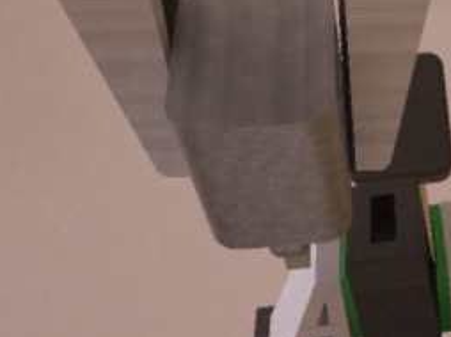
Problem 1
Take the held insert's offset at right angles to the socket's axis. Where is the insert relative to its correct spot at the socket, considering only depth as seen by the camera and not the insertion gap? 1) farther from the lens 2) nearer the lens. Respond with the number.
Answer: 2

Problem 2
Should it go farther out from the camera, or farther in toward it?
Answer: Farther out from the camera, 2.1 mm.

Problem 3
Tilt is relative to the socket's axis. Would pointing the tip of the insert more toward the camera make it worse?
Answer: No

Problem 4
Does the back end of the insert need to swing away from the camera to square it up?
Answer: Yes

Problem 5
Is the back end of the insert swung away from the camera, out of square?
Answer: No

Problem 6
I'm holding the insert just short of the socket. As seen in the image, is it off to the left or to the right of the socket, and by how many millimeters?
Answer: To the left, 13.6 mm

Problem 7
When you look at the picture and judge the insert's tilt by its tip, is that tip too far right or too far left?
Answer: The tip is too far left.
